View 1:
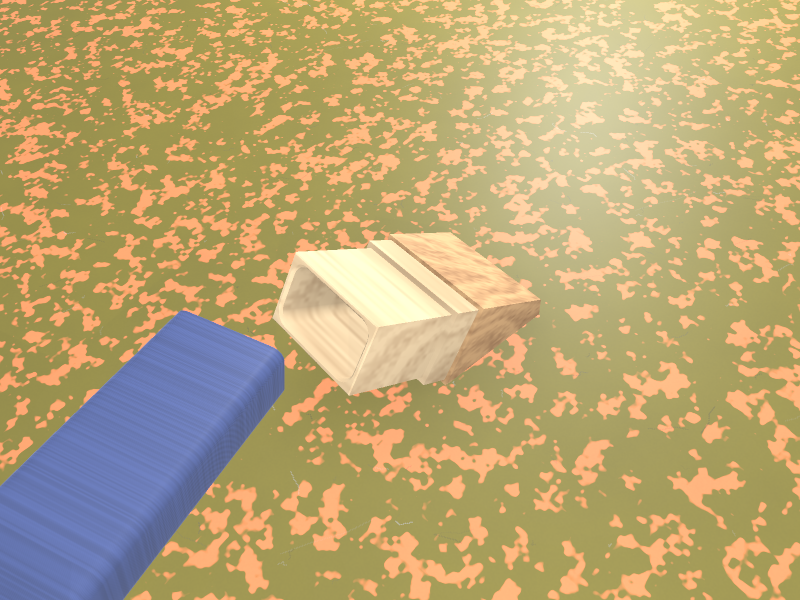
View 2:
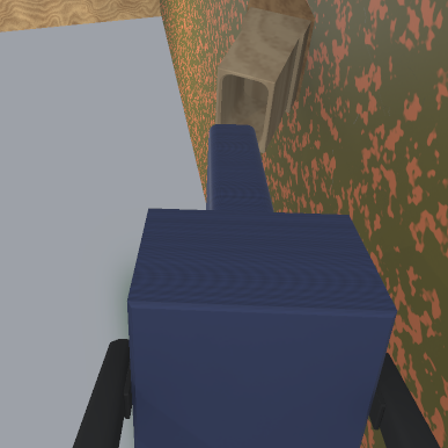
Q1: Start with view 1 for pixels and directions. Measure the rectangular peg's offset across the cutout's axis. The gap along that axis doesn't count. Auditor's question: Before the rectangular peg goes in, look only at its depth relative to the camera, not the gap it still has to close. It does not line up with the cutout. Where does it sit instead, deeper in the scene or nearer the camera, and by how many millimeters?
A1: Deeper in the scene, 4.6 mm
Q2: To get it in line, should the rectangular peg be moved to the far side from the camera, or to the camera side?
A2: To the camera side, 4.6 mm.
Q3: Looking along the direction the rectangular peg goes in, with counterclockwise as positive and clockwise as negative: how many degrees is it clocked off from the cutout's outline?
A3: 4.1°
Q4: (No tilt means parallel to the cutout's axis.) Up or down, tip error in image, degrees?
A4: Up 32.4°
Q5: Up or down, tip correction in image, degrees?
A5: Down 32.4°
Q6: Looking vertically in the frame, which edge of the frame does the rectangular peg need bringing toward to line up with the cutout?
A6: The top edge
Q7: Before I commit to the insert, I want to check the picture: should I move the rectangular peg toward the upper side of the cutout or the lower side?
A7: Move it toward the upper side in the picture.
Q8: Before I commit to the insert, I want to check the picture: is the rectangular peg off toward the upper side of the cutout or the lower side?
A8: It's off toward the lower side in the picture.
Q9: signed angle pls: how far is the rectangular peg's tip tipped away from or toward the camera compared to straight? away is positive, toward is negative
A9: +6.5°
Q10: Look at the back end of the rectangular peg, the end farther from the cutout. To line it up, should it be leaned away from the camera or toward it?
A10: Away
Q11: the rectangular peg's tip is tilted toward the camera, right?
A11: no
